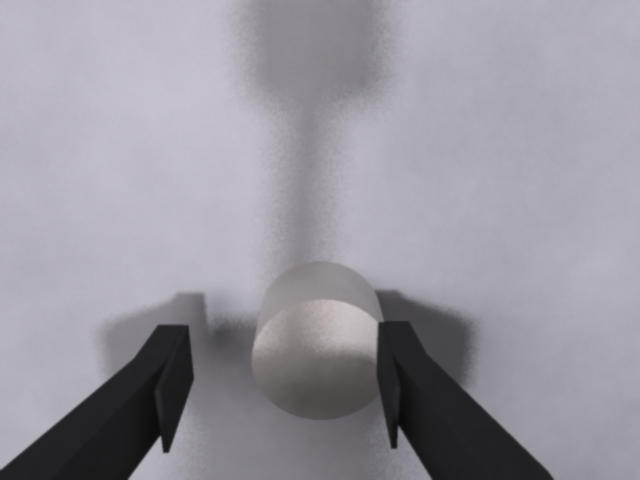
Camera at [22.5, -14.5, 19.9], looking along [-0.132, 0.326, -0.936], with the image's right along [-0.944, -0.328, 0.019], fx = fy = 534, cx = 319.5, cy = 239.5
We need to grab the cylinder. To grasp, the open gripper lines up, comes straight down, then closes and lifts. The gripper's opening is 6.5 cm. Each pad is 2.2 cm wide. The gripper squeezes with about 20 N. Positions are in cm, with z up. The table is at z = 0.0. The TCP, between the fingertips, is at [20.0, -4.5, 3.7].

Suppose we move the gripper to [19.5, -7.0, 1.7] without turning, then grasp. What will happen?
It slips out as the fingers close.
